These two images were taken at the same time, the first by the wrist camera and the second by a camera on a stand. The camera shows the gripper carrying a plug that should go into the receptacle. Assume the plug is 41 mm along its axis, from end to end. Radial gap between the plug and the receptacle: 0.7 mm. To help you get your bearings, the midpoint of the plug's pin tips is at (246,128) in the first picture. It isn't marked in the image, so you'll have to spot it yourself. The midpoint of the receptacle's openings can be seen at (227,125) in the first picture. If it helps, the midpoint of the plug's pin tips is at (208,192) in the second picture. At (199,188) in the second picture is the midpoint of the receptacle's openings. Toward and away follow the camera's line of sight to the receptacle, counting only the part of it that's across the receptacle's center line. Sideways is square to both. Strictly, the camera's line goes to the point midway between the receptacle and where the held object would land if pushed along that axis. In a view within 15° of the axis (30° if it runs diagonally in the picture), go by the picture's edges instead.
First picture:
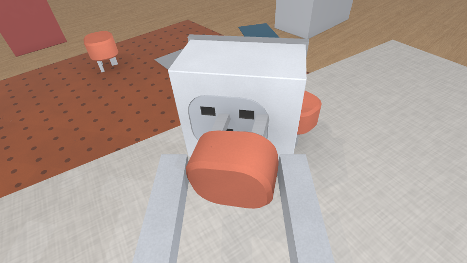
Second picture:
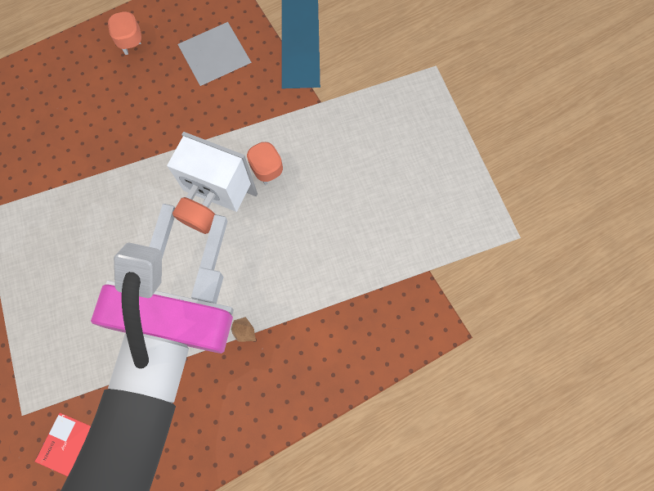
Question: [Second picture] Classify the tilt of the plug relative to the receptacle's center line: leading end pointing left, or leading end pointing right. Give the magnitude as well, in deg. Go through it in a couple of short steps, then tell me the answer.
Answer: Leading end at (208,192)
30 mm back along its center line: (194,216)
If it were straight, that would be at (195,216)
The difference has a component of 1.3 px left
At about 0.94 px/mm, that's 1.3 / 0.94 = 1.4 mm
Its tail end leans asin(1.4 / 30) = 3° that way, so its leading end points right
Final answer: Right, 3°

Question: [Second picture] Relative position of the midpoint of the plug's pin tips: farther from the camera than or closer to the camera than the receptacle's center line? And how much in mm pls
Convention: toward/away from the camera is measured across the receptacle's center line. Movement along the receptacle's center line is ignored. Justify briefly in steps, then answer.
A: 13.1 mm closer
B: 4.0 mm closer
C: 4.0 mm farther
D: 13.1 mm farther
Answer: The second picture: leading end at (208,192), receptacle at (199,188)
The first picture: leading end at (246,128), receptacle at (227,125)
Let g be the gap along the axis, d the offset away from the second picture's camera, and s the offset to the right in the second picture
s ≈ 10.4 mm
In the second picture it looks -0.3 mm out along the axis: 0.96 g + 0.27 d = -0.3
In the first picture it looks -1.6 mm out along the axis: 0.69 g + 0.72 d + 0.07 s = -1.6
Solving: g = 0.8 mm, d = -4.0 mm
Final answer: B

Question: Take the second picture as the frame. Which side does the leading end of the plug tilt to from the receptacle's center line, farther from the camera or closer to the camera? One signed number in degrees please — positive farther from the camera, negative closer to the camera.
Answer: -5

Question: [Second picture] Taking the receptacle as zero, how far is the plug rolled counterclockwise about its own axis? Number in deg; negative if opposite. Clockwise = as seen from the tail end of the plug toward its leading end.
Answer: 9

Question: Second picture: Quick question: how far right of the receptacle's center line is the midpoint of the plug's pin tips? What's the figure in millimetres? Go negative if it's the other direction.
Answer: 10.4

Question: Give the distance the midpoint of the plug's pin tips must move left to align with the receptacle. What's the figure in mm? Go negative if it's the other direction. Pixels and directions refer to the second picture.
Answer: 10.4

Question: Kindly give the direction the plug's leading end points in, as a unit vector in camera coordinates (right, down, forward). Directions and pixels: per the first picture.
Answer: [0.26, -0.71, 0.66]

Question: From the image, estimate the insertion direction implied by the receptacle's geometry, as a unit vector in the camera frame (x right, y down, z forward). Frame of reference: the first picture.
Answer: [0.19, -0.67, 0.72]

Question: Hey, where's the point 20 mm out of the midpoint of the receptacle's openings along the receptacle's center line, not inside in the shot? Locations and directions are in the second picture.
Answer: (191,204)

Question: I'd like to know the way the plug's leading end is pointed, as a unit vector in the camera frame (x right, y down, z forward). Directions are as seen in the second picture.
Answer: [0.45, -0.87, 0.20]

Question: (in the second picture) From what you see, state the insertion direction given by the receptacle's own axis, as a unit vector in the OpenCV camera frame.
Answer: [0.39, -0.88, 0.27]

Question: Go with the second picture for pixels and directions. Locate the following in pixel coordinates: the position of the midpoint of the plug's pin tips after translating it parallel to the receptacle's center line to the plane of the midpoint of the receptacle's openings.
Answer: (208,192)

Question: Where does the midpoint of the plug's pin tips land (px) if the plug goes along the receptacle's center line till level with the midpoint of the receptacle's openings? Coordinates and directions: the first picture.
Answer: (246,127)

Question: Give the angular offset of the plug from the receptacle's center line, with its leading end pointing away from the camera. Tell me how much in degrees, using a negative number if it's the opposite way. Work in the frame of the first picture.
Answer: -5

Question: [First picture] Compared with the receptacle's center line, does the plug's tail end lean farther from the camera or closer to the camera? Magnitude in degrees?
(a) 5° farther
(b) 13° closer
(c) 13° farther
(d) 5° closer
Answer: a

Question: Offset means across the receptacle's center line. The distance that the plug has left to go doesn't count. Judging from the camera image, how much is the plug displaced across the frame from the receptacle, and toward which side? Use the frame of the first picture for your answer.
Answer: 10.9 mm toward the right
